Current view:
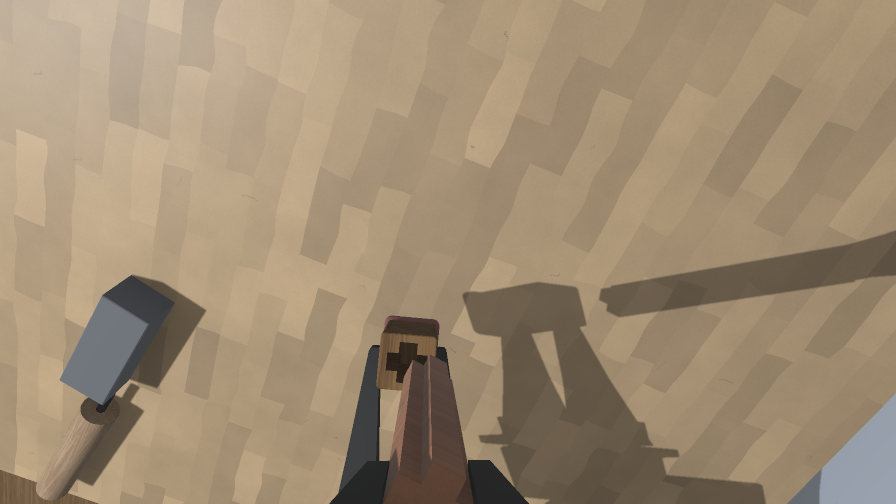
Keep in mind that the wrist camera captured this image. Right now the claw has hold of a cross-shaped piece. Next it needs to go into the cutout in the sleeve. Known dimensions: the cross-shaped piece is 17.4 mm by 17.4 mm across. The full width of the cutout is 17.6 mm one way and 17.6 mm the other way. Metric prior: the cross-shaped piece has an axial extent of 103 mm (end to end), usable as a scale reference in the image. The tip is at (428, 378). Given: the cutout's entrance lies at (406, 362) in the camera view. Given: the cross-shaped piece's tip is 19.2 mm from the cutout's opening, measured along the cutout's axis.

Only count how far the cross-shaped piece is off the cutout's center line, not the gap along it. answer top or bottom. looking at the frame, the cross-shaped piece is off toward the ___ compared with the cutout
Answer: bottom

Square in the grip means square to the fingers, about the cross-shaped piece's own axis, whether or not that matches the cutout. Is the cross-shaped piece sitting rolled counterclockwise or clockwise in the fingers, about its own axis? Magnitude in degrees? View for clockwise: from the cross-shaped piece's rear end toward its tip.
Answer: Clockwise, 27.1°

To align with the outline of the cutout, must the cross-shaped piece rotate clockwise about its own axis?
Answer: No
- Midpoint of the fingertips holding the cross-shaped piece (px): (428, 471)
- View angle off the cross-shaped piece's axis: 14.3°
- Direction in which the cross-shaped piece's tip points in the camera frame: [-0.04, -0.02, 1.00]
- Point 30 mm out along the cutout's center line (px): (403, 381)
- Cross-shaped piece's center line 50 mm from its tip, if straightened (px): (427, 421)
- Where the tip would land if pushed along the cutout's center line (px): (428, 366)
